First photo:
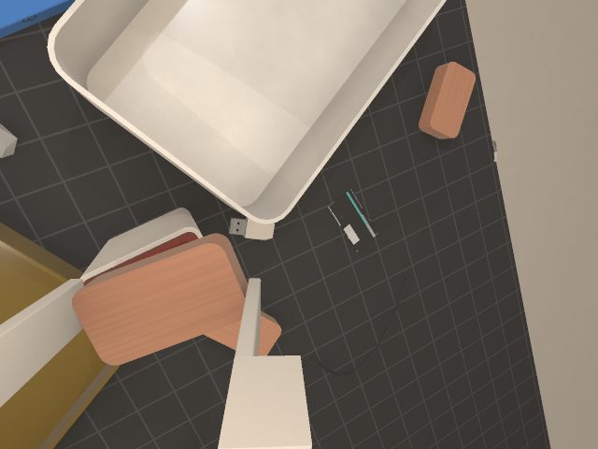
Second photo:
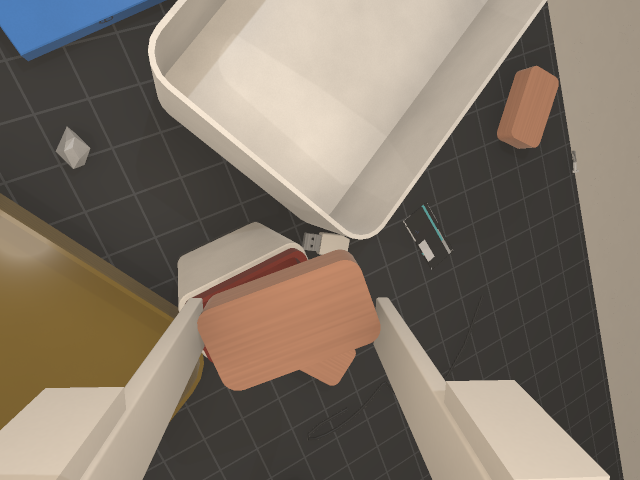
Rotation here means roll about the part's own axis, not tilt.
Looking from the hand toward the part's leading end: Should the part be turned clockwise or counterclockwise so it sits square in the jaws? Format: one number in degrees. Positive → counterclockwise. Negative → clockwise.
-21.3
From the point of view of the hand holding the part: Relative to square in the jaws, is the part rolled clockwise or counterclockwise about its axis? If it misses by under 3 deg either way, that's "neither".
counterclockwise
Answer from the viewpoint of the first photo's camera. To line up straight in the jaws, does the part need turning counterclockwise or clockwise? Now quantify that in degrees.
21.3 deg clockwise
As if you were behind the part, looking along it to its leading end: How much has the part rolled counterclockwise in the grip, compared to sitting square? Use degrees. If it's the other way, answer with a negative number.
21.3
